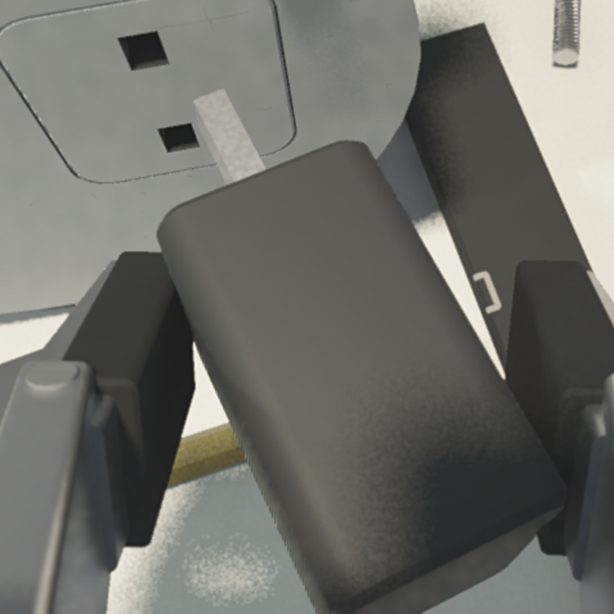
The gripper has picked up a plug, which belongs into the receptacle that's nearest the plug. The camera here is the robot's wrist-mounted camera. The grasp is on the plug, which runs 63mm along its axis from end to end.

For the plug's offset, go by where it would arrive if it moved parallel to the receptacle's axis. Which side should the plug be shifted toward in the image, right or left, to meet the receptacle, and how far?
Left, 6 mm
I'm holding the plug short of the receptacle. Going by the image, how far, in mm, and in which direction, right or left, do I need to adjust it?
6 mm, left
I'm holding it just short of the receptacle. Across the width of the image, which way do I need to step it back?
To the left.
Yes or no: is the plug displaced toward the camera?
No
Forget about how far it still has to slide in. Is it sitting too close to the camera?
No
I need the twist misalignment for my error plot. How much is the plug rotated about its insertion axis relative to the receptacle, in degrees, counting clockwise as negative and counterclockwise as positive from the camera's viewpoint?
-4.0°
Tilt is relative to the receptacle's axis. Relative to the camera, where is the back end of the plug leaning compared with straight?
Toward the camera
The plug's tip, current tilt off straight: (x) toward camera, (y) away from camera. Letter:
y
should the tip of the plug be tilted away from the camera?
no
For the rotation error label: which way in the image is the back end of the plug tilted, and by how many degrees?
Right, 14.8°
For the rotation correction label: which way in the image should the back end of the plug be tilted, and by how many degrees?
Left, 14.8°
